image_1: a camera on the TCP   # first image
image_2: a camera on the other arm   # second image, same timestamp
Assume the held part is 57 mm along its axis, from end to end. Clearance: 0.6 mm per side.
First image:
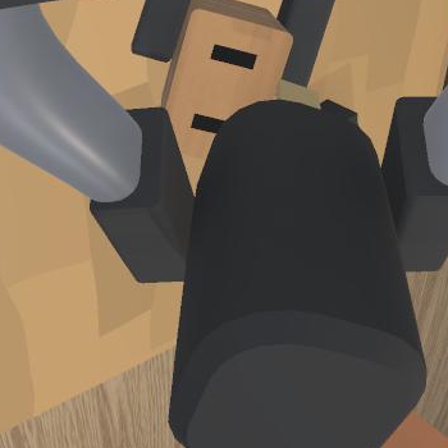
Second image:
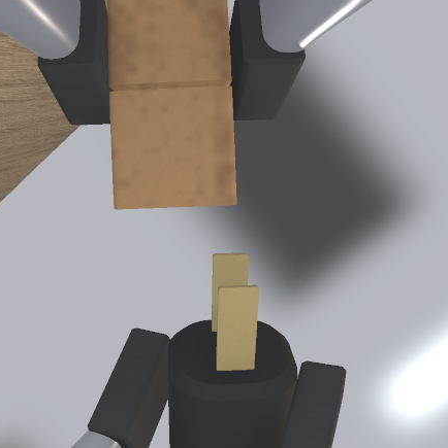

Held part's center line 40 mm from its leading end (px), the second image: (226, 445)
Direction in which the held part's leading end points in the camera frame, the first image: [-0.03, -0.70, 0.71]
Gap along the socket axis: 12 mm
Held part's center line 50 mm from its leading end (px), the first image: (292, 366)
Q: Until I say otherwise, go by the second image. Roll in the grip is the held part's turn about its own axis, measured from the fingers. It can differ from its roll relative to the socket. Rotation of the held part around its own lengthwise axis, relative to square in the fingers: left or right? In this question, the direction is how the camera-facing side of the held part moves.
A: Right
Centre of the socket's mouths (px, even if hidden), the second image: (178, 200)
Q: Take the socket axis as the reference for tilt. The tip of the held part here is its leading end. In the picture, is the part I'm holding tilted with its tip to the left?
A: No
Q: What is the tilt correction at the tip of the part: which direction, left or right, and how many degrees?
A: Left, 3°
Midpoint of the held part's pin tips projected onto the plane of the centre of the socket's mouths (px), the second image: (232, 198)
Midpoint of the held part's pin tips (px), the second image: (234, 269)
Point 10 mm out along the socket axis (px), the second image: (180, 260)
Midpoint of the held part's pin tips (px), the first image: (282, 121)
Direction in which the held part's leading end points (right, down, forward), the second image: [0.00, -0.97, -0.26]
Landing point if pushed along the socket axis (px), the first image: (273, 102)
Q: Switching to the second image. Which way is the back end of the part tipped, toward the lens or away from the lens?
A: Away from the lens
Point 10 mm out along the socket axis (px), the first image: (226, 106)
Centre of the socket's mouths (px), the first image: (223, 91)
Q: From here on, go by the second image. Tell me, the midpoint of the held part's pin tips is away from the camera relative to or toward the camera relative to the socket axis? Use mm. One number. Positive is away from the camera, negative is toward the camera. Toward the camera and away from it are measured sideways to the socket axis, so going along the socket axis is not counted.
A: 0
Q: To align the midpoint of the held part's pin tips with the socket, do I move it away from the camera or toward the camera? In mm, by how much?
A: 0 mm
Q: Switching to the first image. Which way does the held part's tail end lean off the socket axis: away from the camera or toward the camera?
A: Away
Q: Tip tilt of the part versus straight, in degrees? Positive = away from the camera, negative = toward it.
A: -10°
